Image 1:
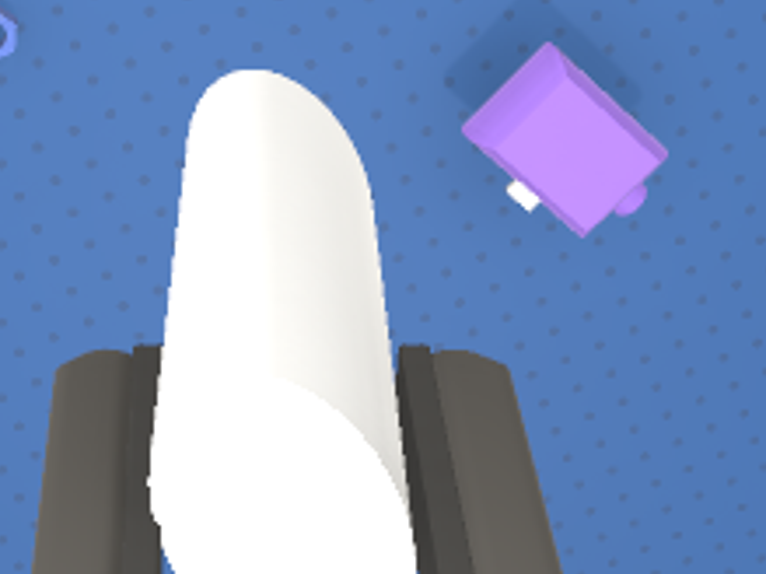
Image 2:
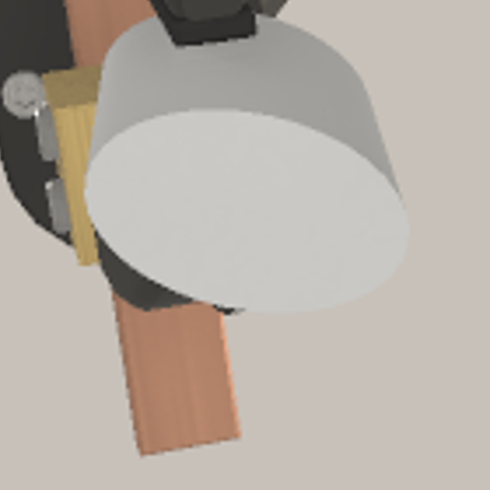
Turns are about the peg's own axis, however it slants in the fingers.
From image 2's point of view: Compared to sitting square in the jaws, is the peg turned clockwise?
yes

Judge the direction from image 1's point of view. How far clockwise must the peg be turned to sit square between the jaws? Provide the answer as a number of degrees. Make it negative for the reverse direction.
+20

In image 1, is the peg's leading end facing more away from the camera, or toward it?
away

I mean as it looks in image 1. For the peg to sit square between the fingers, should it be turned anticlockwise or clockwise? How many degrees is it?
clockwise, 20°
